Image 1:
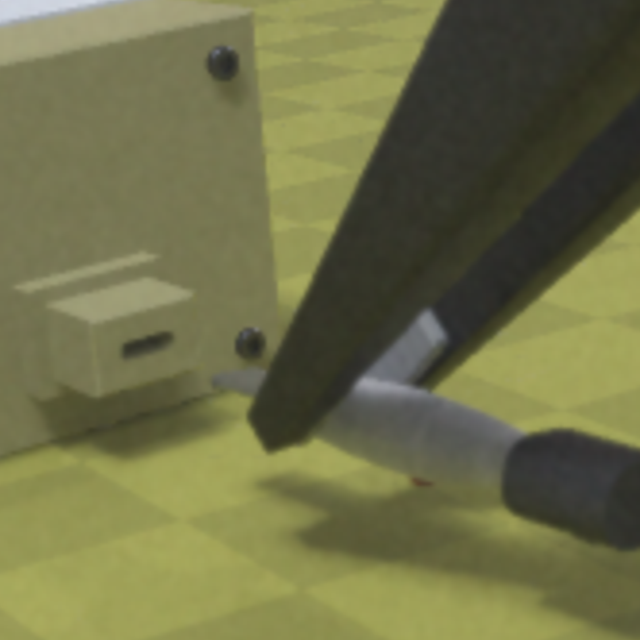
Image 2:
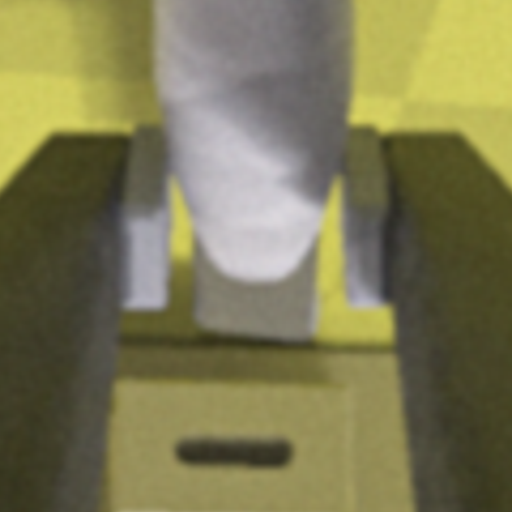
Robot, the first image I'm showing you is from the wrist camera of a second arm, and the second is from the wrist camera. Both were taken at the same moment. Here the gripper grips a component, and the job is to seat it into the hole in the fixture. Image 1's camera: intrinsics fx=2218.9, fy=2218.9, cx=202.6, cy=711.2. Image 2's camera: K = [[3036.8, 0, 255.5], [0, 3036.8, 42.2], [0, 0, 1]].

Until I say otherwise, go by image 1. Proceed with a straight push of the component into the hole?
Not yet. Swing the component's tail end 2° toward the bottom of the picture and 3° toward the viewer, pivoting on its tip. Turn it 8° anticlockwise, as seen from its tail end. Then push it straight in.
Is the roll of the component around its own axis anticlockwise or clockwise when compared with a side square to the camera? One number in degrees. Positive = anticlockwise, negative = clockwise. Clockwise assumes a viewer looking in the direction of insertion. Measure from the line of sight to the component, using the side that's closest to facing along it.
20
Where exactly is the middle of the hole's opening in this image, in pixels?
(147,345)
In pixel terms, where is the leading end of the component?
(234,378)
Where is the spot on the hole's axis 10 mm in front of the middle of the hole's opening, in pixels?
(192,362)
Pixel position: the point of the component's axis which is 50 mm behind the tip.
(554,475)
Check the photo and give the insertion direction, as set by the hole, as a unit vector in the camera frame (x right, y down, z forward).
[-0.53, -0.32, 0.78]
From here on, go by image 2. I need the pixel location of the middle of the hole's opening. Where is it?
(234,450)
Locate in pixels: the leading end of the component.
(255,321)
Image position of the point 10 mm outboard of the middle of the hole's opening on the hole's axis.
(245,384)
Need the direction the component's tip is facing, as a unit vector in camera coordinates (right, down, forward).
[0.00, 0.50, 0.87]
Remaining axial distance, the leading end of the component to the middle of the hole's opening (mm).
19 mm
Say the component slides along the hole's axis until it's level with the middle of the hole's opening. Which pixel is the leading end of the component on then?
(234,450)
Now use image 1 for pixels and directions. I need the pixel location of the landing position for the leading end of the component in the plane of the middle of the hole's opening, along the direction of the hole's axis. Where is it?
(147,345)
